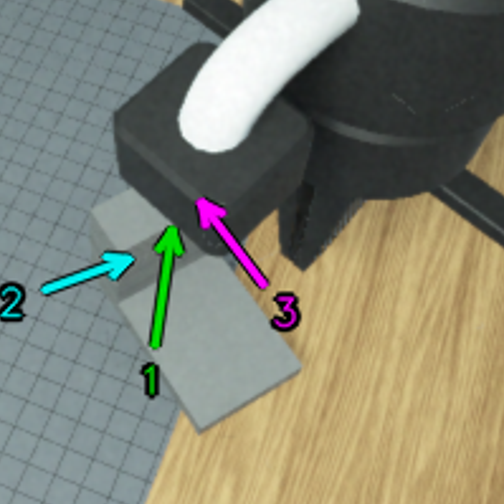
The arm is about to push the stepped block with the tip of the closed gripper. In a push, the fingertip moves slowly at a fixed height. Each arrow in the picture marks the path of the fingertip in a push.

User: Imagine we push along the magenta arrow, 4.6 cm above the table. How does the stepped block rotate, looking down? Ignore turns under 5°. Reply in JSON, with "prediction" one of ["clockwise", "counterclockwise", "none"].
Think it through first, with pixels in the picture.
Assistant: The push goes from (263, 284) to (201, 202).
In the picture, it goes mostly up.
The center of mass is at (172, 268). Projected to the push's height, it's at (176, 241).
The push's line passes right of the center of mass.
Pushing up, right of the center of mass, turns it counterclockwise.
Answer: {"prediction": "counterclockwise"}
